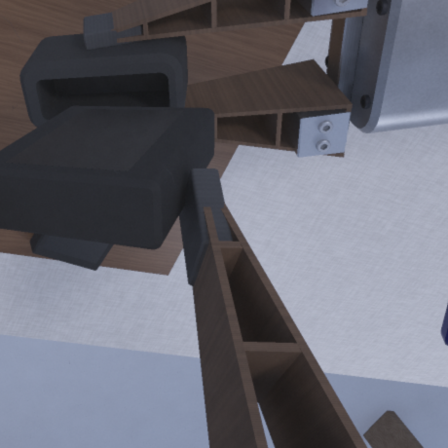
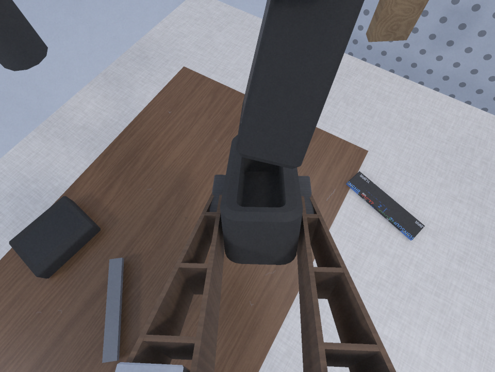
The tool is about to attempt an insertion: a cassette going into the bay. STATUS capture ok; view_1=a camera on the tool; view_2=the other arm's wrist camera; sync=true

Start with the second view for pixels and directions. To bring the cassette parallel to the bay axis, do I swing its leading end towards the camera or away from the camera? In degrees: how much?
Away, 10°
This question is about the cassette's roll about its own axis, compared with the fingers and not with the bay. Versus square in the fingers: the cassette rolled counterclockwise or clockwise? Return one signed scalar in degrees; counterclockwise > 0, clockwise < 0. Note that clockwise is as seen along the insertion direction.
6
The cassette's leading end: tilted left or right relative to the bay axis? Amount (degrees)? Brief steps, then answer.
Leading end at (264, 131)
30 mm back along its center line: (296, 20)
If it were straight, that would be at (267, 18)
The difference has a component of 30.9 px right
At about 4.1 px/mm, that's 30.9 / 4.1 = 7.5 mm
Its rear end leans asin(7.5 / 30) = 14° that way, so its leading end points left
=> Left, 14°
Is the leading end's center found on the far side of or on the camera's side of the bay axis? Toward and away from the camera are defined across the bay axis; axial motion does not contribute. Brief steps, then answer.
The second view: leading end at (264, 131), bay at (261, 166)
The first view: leading end at (138, 130), bay at (101, 98)
Let g be the gap along the axis, d the offset away from the second view's camera, and s the offset to the right in the second view
s ≈ 0.9 mm
In the second view it looks 10.4 mm out along the axis: 0.82 g + 0.58 d = 10.4
In the first view it looks 14.6 mm across the axis (right is positive): -0.9 d - 0.43 s = 14.6
Solving: g = 24.5 mm, d = -16.7 mm
=> Camera's side
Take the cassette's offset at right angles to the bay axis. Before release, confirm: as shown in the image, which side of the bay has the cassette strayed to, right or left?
Right
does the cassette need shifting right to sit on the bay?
no
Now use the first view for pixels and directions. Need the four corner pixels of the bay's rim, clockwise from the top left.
(34, 80), (167, 72), (170, 116), (43, 120)
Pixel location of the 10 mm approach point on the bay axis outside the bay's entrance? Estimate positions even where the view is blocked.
(96, 111)
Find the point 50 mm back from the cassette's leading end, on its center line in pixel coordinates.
(74, 191)
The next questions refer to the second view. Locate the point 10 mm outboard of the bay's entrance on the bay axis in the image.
(262, 144)
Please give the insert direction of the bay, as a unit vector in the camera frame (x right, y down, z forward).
[0.02, 0.77, 0.63]
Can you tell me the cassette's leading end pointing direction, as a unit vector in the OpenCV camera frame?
[-0.24, 0.84, 0.49]
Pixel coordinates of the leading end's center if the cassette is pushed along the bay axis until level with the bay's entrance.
(263, 192)
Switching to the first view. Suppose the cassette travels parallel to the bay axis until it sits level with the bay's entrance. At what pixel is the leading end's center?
(147, 93)
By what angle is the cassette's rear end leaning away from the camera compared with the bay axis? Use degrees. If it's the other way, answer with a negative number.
-10
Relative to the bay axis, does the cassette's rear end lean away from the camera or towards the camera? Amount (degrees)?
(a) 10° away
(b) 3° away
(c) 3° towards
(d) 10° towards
d
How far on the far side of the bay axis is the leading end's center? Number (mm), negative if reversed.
-6.8
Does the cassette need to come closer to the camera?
No.
